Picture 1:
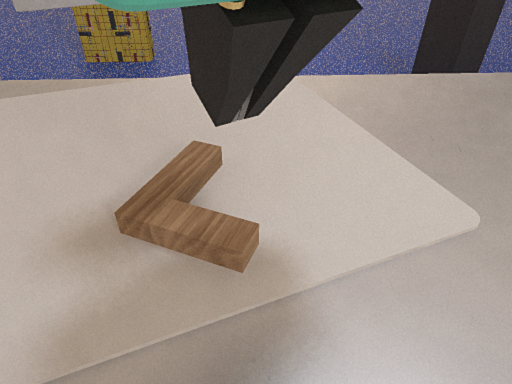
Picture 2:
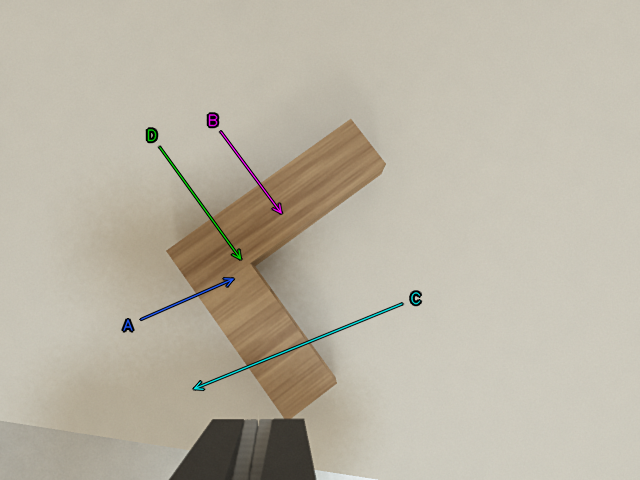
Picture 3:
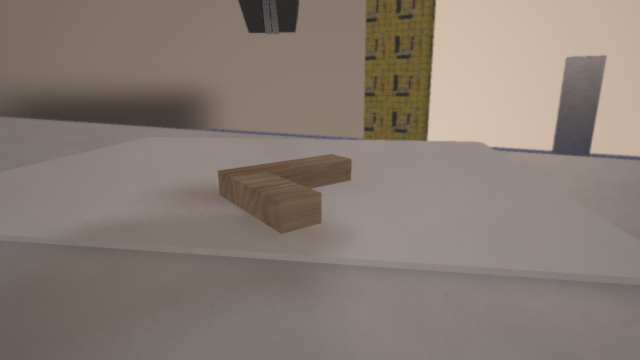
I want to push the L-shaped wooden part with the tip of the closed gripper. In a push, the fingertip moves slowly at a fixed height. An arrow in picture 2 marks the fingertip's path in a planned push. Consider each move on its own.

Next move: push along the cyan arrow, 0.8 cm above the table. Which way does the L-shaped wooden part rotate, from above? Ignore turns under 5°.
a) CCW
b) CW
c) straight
b

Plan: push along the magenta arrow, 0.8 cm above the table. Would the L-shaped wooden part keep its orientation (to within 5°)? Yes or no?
No
